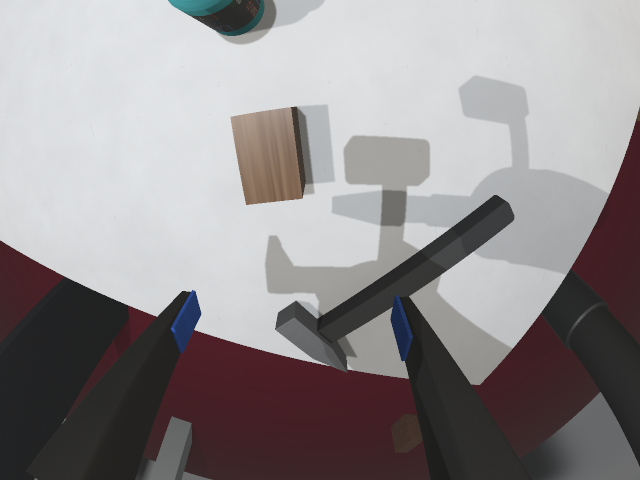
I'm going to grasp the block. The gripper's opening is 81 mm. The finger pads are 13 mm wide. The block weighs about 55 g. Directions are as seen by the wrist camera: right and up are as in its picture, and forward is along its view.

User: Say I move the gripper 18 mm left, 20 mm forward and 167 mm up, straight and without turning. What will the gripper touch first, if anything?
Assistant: The bottle
